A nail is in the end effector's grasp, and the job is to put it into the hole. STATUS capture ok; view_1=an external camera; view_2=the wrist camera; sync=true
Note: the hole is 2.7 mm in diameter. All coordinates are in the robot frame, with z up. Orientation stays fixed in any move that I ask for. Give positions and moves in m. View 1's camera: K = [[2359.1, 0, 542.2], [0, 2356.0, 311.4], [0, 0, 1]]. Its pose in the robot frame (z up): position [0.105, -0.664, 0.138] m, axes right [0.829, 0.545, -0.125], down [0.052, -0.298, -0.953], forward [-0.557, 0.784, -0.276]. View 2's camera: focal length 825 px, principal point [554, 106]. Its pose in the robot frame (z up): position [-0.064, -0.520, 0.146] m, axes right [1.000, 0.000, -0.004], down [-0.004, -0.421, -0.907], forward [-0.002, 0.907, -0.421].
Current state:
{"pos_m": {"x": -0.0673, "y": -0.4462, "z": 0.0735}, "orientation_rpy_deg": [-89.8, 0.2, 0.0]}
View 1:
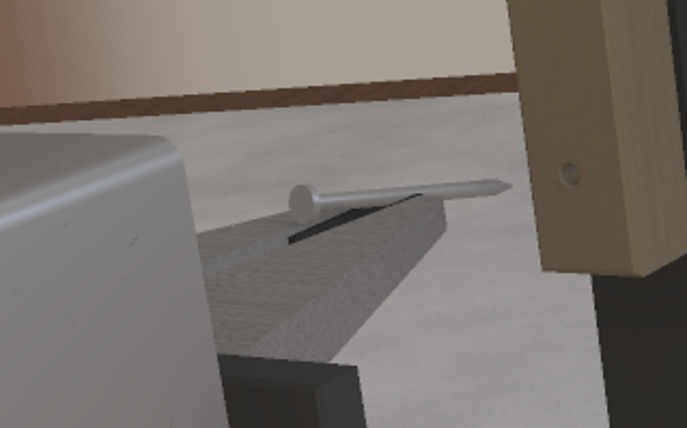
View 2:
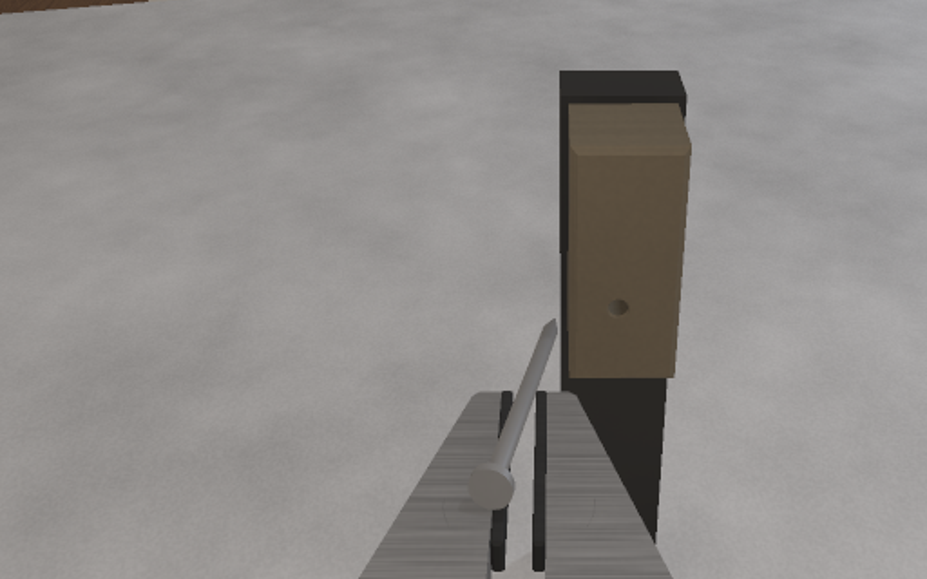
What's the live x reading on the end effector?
-0.0673 m
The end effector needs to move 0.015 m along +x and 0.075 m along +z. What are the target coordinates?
{"x": -0.0523, "y": -0.4462, "z": 0.1485}
